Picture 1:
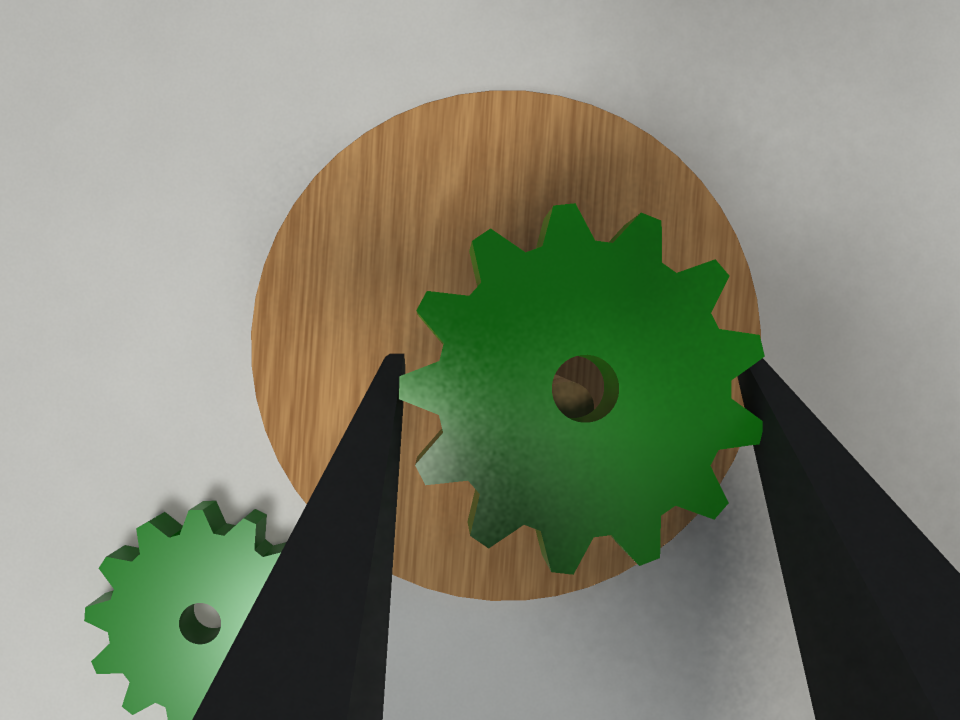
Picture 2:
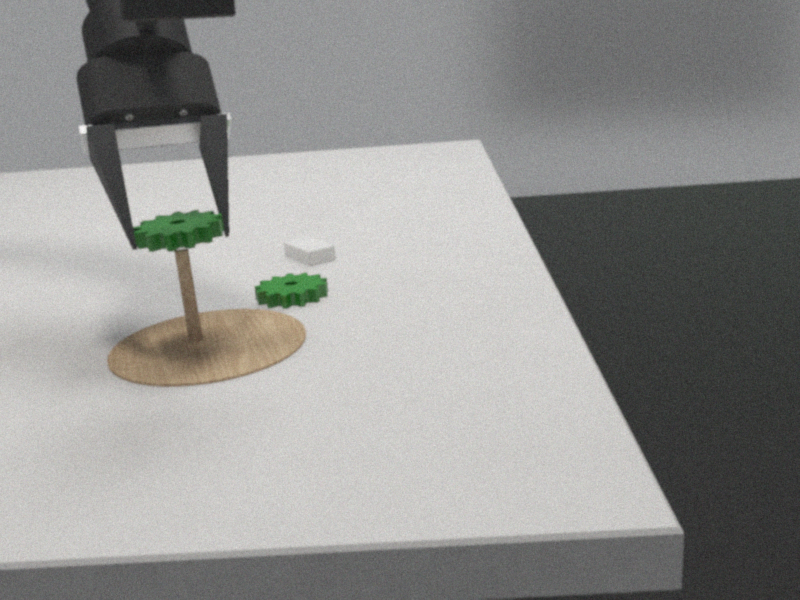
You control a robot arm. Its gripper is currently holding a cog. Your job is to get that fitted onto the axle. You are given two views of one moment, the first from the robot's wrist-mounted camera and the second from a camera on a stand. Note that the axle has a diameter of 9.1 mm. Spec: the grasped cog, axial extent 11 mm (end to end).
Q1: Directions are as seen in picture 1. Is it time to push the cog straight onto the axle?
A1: No. Swing the cog's back end 2.2 deg toward the bottom of the picture, pivoting on its leading end. Move the cog 0.0043 m toward the bottom of the picture. Then slide it straight on.

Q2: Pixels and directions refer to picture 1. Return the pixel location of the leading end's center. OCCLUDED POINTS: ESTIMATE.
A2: (573,386)

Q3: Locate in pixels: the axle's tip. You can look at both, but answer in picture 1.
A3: (567,408)

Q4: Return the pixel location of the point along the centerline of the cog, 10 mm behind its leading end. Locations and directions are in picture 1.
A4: (584,388)

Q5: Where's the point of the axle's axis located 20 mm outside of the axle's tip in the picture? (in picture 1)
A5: (586,420)

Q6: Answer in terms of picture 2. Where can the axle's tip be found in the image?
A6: (181,250)

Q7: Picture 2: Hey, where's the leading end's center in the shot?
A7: (180,238)

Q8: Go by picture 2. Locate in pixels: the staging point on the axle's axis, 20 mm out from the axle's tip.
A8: (176,219)

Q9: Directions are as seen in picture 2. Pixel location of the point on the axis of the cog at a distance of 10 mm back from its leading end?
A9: (177,222)

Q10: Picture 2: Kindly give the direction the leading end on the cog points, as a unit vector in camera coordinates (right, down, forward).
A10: [0.09, 0.92, 0.38]

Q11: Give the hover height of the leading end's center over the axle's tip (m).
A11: 0.0091 m

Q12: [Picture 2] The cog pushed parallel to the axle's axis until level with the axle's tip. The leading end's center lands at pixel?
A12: (182,252)

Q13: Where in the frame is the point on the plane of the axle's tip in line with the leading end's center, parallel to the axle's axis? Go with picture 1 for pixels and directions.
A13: (565,383)

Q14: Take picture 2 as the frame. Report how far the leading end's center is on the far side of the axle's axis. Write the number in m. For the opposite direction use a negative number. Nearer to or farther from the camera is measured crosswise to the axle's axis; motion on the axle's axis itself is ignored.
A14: -0.0042

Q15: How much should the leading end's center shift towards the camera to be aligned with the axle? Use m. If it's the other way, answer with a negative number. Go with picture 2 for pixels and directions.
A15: -0.0042
